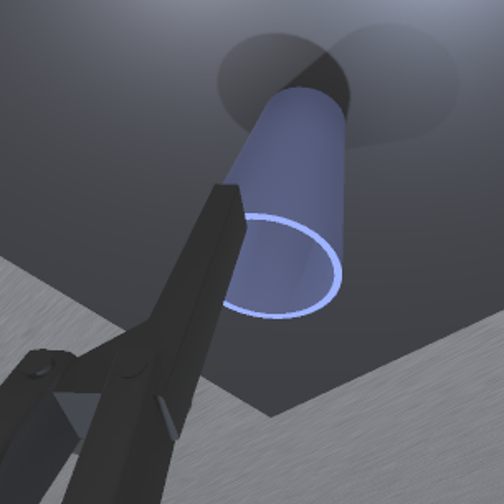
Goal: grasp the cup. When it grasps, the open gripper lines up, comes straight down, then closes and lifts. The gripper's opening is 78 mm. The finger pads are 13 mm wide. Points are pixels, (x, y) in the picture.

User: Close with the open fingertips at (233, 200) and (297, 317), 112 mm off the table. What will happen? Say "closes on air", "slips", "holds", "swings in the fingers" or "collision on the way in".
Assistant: holds
